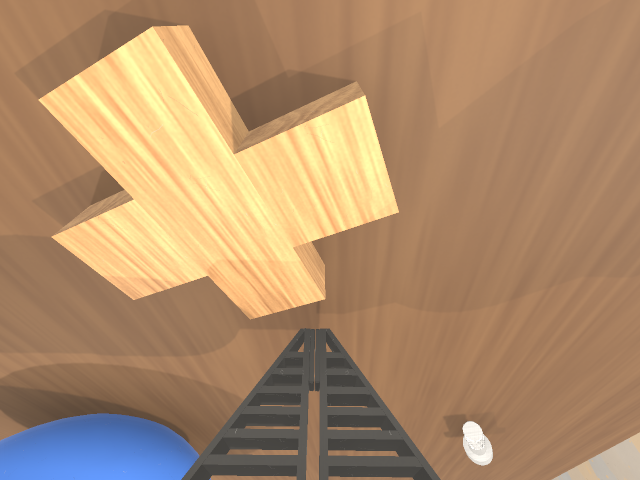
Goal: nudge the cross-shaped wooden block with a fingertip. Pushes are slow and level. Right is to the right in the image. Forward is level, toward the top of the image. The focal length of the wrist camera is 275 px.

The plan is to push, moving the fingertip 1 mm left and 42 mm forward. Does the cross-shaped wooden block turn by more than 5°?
Yes

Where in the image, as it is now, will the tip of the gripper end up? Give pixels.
(310, 256)

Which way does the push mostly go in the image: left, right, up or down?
up

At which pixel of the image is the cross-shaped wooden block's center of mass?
(226, 208)

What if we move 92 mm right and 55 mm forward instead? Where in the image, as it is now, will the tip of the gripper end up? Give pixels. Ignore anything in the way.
(638, 222)

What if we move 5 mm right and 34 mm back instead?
(326, 373)

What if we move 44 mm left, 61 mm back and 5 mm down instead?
(237, 387)

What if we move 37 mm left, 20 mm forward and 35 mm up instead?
(175, 407)
